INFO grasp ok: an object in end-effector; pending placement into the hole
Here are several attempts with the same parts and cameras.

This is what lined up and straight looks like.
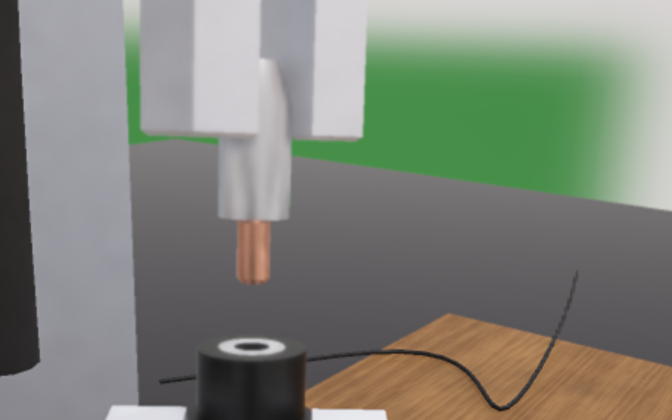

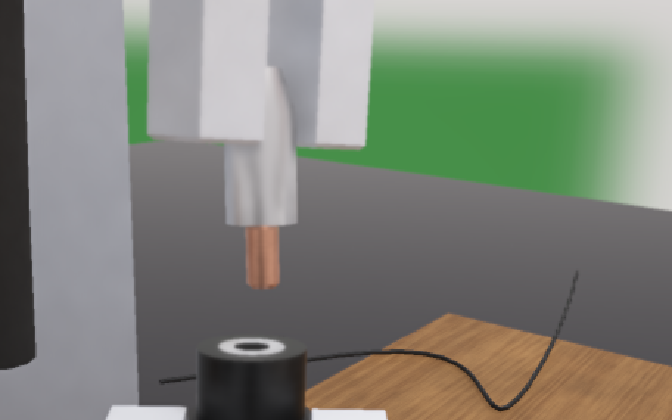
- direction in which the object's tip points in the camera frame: [0.01, 0.98, 0.18]
